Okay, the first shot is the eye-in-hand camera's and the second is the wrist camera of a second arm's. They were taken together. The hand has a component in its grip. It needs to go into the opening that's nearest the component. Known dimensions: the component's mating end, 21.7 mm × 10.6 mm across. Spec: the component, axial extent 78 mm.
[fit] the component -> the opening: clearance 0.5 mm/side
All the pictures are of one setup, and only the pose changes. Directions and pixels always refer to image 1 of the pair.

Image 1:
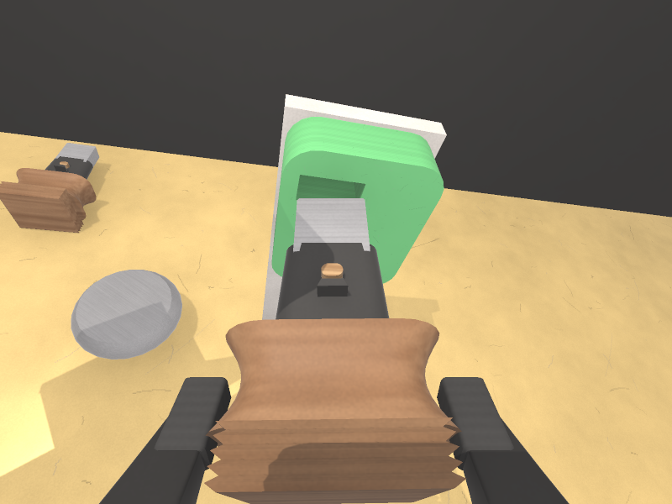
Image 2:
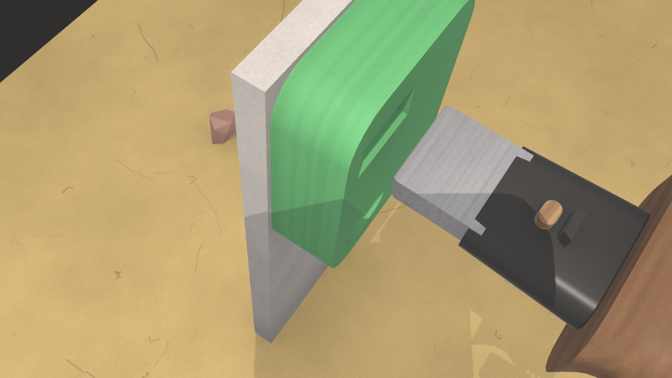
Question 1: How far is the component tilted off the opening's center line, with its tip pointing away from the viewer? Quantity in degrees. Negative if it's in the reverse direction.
-1
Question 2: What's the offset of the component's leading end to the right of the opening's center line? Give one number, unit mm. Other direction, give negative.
0.0
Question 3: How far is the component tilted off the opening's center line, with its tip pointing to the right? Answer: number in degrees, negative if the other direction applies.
2
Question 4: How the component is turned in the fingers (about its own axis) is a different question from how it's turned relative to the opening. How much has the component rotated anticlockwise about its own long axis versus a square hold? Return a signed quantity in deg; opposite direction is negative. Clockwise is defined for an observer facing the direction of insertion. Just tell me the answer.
0
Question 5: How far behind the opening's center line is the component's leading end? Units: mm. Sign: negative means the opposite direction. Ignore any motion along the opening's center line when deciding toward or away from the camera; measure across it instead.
0.4

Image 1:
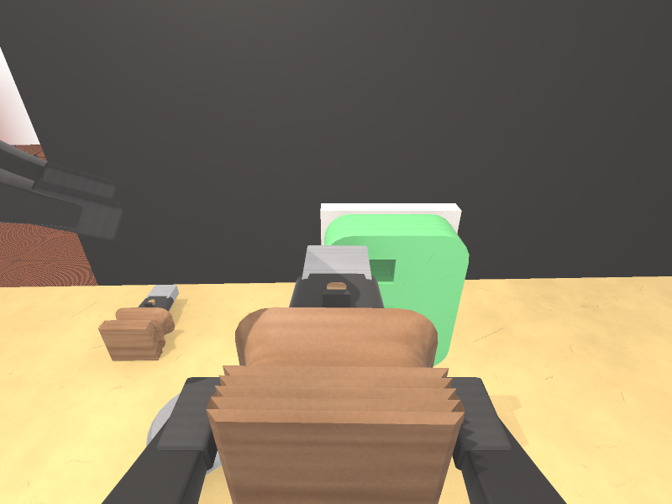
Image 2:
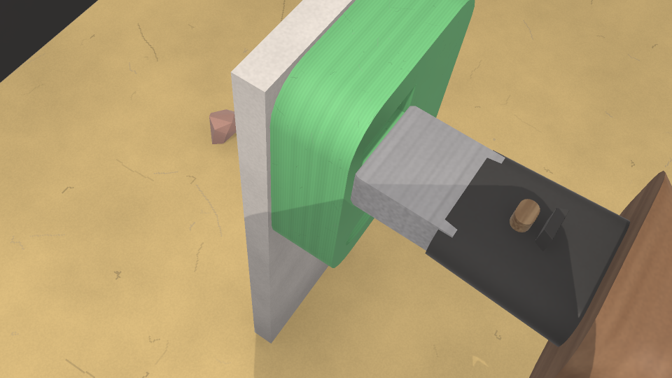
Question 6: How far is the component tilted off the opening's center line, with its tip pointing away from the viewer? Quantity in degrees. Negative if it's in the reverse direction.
0
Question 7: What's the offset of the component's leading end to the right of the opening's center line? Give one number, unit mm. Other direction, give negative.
-10.7
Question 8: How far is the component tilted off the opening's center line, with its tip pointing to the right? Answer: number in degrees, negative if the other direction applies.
1
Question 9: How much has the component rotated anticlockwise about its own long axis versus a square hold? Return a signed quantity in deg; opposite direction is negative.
0
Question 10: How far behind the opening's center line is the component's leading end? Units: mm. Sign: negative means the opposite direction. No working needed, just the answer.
-10.2

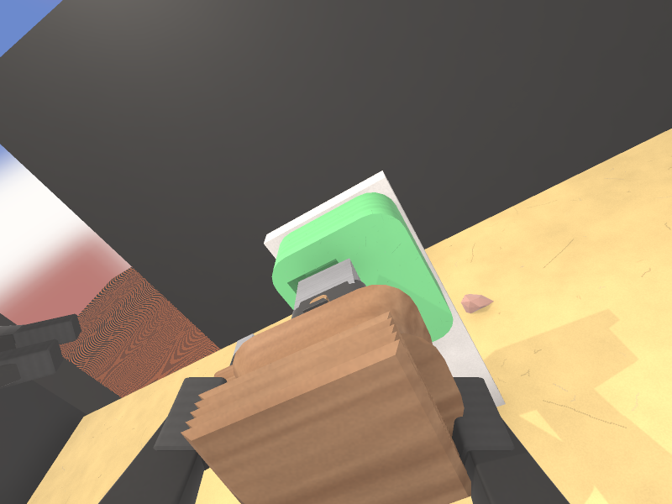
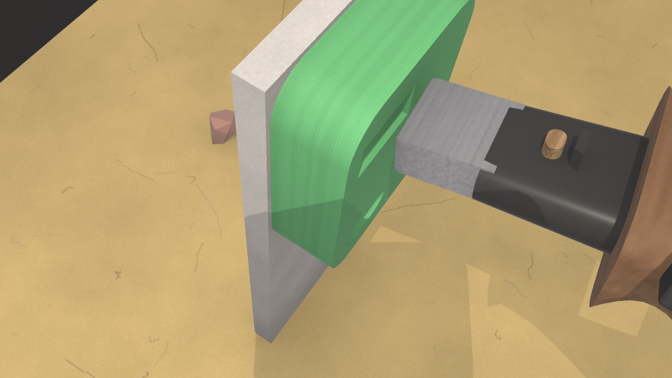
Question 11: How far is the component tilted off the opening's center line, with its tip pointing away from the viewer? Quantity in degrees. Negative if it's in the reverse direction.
12
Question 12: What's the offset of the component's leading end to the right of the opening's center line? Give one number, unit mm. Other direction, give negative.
4.4
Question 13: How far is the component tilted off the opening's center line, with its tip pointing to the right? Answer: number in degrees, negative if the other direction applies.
-1
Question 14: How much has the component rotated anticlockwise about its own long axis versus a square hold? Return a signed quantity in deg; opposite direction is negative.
26
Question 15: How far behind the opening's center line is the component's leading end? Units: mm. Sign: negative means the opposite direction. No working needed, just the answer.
-3.2

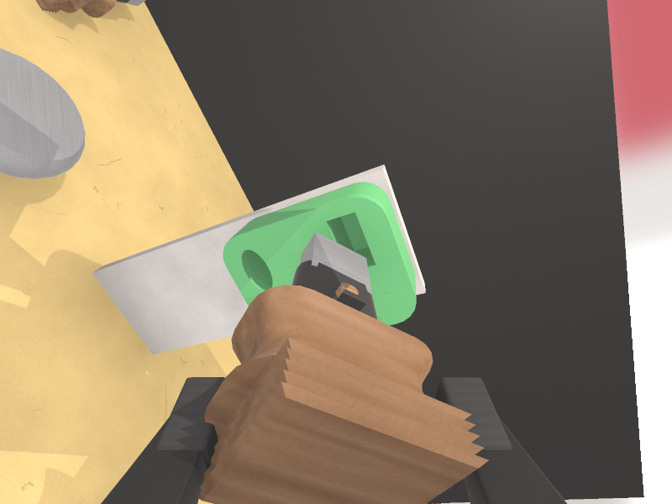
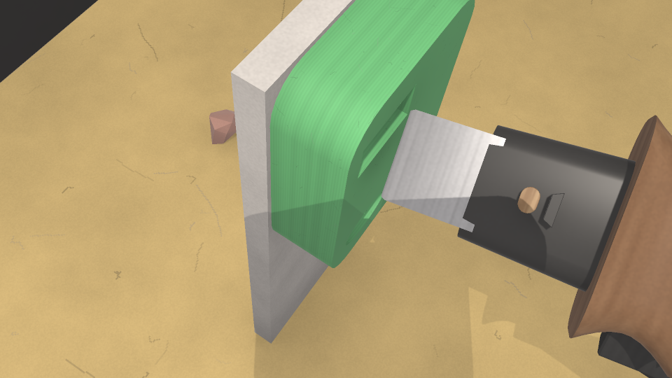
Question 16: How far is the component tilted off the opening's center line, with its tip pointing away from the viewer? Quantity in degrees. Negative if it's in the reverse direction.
-1
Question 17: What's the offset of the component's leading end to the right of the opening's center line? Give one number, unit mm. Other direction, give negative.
-4.6
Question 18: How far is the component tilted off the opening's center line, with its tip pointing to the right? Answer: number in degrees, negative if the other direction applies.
-11
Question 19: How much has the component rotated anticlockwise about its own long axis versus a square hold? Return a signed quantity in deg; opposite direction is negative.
-31
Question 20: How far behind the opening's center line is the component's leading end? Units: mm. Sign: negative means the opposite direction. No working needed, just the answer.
4.8

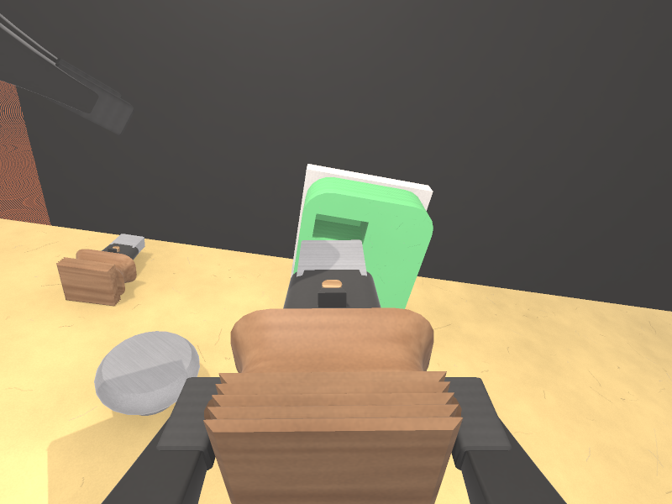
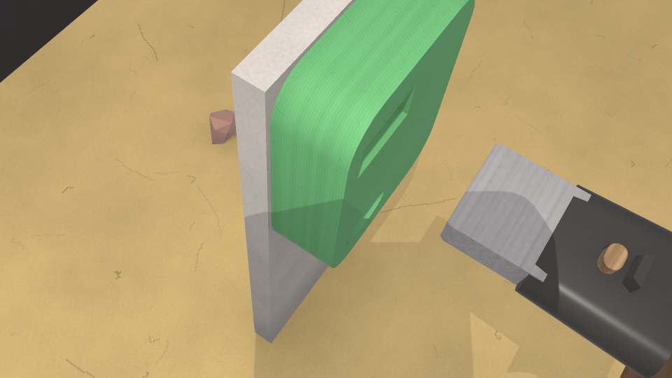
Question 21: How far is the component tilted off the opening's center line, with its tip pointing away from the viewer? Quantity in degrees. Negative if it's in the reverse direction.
-2
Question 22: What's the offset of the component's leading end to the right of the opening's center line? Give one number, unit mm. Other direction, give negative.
-3.5
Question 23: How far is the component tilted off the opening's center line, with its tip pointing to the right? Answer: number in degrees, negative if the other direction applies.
-1
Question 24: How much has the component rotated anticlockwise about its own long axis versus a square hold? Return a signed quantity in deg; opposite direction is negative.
0
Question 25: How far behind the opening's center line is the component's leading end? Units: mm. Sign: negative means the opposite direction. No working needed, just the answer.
-2.4
